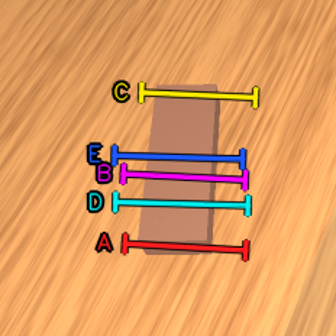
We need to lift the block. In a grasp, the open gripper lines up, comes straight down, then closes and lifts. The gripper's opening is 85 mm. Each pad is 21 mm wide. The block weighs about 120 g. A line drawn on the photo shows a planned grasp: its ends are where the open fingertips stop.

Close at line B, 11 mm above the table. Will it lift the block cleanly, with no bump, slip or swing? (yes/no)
yes
